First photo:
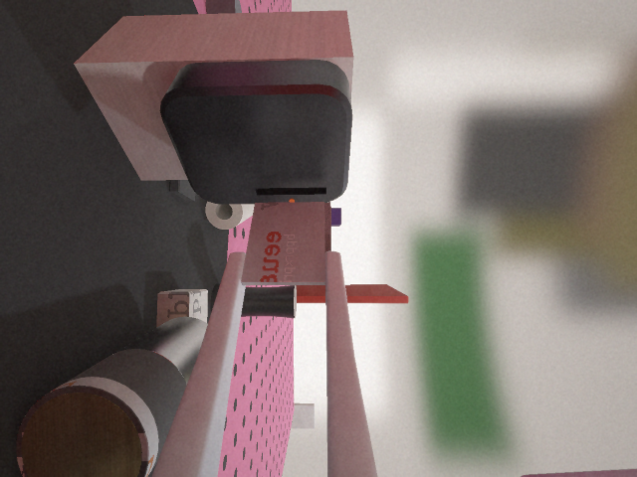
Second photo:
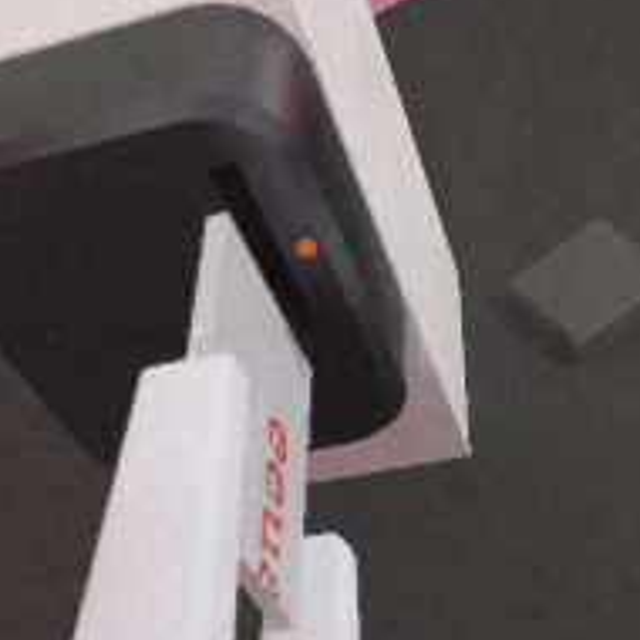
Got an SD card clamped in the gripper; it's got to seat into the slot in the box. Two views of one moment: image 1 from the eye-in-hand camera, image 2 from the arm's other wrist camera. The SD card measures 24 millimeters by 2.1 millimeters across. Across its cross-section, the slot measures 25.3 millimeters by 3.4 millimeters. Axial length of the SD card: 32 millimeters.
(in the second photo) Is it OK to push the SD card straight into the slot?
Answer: Yes. It's lined up and straight, so push it straight in.
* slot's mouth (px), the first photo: [290, 191]
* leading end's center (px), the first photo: [289, 203]
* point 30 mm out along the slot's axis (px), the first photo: [285, 259]
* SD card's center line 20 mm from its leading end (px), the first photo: [286, 250]
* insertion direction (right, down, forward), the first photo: [0.01, -0.79, 0.62]
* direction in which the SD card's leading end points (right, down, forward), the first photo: [0.01, -0.79, 0.62]
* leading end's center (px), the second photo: [263, 298]
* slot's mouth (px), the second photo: [266, 255]
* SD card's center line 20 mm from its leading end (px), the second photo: [249, 454]
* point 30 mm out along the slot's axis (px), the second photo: [246, 486]
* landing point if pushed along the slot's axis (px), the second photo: [266, 255]
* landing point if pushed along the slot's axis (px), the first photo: [290, 191]
